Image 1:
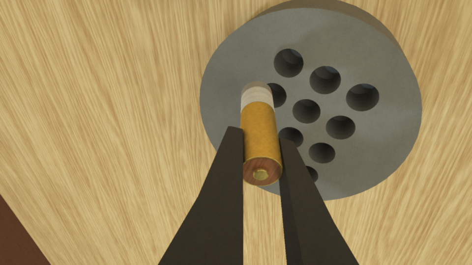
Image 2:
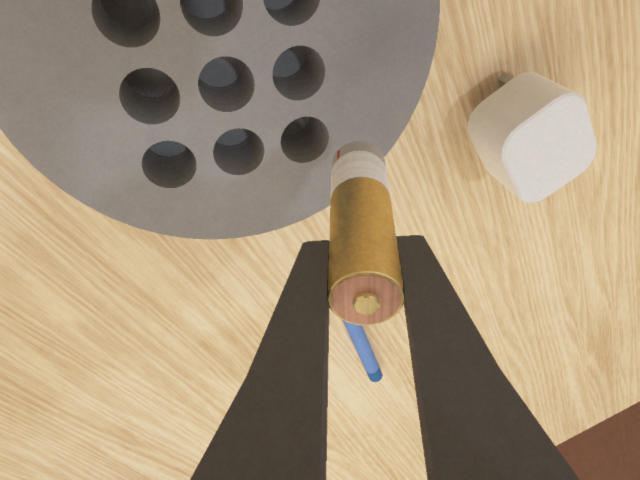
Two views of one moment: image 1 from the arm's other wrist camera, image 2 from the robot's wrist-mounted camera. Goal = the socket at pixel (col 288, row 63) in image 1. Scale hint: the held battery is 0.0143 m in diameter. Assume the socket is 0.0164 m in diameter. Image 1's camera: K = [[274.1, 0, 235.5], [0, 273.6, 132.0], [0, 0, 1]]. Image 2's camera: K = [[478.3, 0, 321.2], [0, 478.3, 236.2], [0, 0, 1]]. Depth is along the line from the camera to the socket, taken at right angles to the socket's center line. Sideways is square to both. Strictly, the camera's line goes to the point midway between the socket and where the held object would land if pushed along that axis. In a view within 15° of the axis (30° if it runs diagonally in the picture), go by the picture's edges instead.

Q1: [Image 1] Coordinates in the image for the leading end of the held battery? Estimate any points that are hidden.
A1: (256, 94)
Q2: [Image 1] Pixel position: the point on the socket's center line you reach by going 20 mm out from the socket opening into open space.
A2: (281, 76)
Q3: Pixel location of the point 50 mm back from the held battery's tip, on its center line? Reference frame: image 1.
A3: (260, 172)
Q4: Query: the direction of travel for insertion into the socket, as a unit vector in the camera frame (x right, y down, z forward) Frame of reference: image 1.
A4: [0.33, -0.52, 0.79]
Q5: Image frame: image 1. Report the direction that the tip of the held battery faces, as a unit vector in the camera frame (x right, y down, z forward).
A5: [0.03, -0.62, 0.78]
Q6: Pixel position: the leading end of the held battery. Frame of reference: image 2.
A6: (358, 164)
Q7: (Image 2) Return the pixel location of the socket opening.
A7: (305, 140)
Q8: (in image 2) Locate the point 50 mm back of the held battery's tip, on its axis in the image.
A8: (366, 301)
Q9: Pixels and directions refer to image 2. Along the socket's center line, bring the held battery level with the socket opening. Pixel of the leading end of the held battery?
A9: (322, 116)
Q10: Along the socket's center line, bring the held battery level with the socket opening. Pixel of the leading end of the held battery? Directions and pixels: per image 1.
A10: (272, 69)
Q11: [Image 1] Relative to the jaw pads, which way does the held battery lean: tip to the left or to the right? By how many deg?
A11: 0 deg
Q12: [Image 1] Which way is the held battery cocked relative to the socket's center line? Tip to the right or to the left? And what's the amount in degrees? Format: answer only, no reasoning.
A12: left, 18 deg
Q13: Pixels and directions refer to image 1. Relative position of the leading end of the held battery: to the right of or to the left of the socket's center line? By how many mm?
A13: left, 6 mm
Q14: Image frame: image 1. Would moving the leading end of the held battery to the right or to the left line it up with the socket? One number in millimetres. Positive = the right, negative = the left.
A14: 6
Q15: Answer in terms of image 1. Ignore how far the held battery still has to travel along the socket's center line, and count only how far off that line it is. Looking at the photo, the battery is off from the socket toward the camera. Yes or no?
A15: No
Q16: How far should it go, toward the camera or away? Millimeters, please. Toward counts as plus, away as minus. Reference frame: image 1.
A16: +8 mm
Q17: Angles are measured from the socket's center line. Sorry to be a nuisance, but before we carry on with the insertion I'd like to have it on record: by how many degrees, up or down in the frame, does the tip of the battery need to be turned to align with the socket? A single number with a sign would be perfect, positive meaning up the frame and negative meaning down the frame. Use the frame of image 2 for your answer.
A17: -2°
